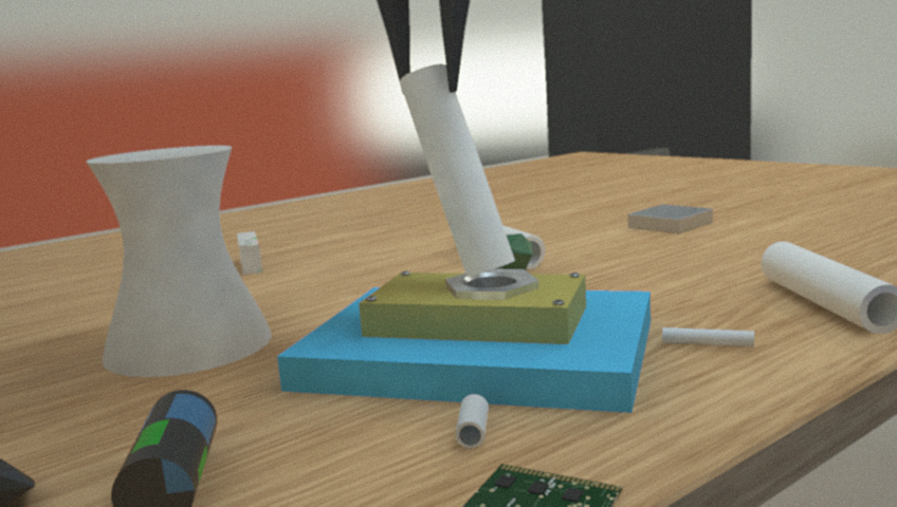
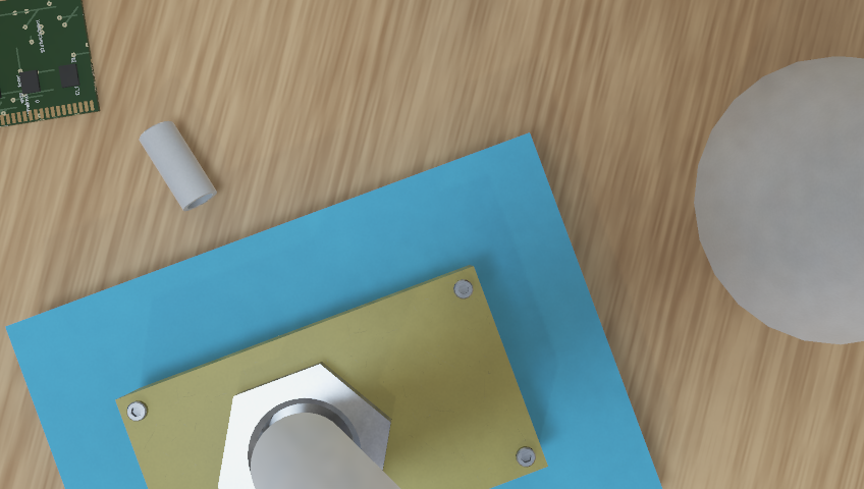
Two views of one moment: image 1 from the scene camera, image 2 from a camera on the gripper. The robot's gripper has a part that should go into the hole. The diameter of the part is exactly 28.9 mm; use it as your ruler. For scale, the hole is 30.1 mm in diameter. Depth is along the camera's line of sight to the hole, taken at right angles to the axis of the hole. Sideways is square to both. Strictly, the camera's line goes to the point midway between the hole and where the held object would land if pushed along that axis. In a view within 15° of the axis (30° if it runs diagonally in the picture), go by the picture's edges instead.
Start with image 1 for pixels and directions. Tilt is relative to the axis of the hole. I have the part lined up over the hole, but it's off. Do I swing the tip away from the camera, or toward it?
Away from the camera.
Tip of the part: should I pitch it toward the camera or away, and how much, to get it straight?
Away, 12°
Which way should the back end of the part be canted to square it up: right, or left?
It should be canted right.
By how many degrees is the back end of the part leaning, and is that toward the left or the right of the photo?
16°, toward the left.
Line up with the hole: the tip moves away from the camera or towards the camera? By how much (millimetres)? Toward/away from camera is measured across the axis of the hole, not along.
0 mm
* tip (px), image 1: (490, 268)
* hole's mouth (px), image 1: (491, 279)
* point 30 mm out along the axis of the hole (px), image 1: (487, 228)
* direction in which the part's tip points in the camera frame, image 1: [0.33, 0.94, 0.00]
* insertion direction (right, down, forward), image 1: [0.07, 0.97, 0.21]
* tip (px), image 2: (301, 462)
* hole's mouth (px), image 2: (304, 454)
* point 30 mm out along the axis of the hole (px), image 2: (286, 486)
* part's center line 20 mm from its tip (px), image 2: (314, 482)
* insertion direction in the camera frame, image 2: [-0.02, 0.01, 1.00]
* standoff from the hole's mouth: 6 mm
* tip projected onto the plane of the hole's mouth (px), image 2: (304, 456)
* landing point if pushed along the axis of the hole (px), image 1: (491, 279)
